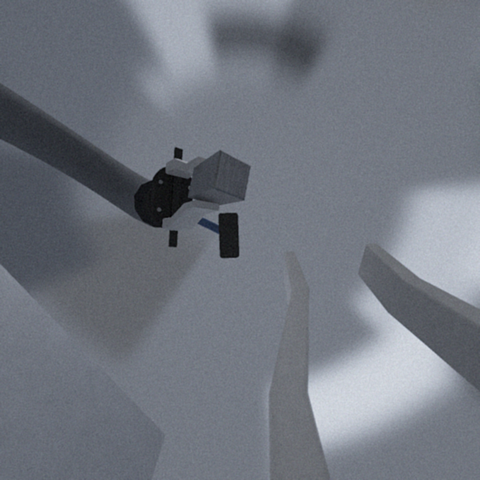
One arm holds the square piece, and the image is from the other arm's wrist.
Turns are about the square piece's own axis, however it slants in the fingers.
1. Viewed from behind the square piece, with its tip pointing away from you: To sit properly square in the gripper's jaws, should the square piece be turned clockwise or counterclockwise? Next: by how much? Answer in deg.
8 degrees clockwise
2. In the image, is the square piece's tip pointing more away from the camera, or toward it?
Toward
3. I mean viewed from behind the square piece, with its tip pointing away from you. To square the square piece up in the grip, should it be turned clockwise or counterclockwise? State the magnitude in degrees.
8 degrees clockwise
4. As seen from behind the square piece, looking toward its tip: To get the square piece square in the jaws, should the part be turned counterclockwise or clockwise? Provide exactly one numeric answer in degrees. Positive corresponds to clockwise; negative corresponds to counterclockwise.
8
